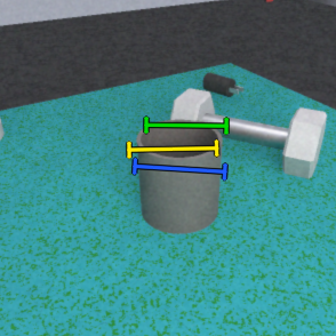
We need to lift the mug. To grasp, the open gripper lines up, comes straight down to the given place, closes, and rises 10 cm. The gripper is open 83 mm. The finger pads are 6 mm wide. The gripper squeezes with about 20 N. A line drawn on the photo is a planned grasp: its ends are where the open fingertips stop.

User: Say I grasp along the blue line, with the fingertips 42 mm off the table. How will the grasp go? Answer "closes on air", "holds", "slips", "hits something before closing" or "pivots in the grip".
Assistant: holds
